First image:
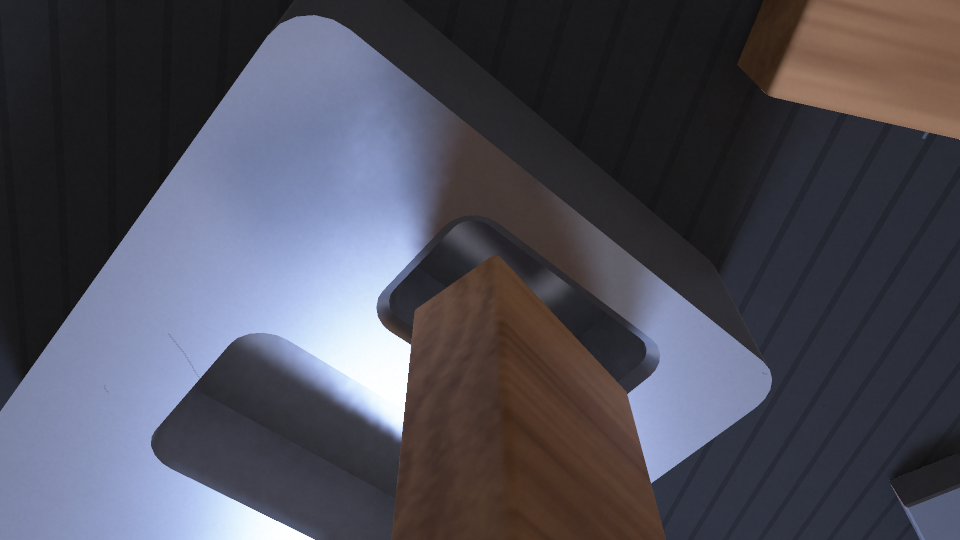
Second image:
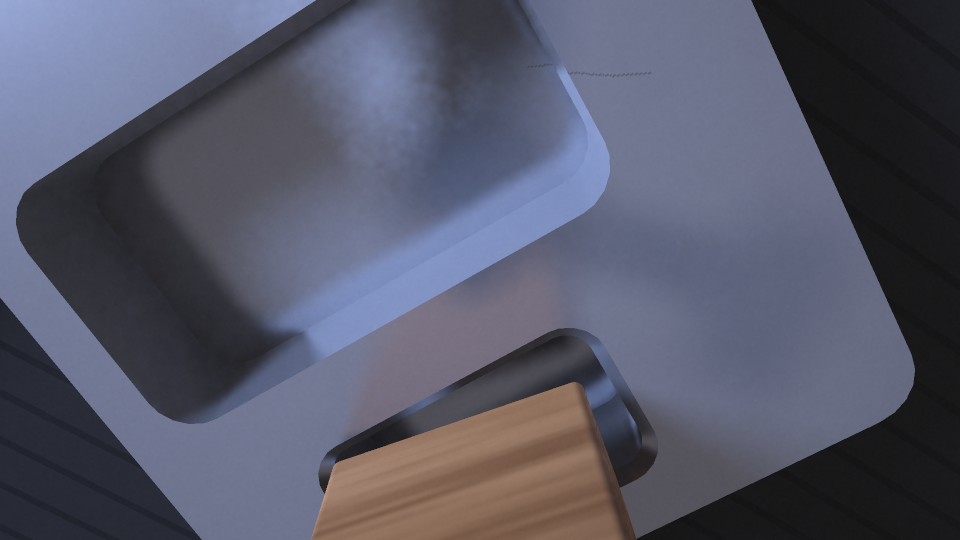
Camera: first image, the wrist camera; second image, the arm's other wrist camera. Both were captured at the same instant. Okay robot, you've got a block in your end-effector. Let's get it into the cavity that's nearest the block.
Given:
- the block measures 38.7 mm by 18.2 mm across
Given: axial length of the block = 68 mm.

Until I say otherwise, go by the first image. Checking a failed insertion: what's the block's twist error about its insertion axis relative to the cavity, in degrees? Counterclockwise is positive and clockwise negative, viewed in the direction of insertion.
-10°

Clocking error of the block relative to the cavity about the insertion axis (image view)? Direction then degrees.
CW 10 deg

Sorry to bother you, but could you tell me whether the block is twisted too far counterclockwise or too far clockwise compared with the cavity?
Clockwise

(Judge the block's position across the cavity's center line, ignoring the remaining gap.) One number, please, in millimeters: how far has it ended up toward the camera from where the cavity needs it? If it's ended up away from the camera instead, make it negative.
-2 mm

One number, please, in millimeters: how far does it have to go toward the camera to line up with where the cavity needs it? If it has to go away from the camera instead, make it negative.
+2 mm
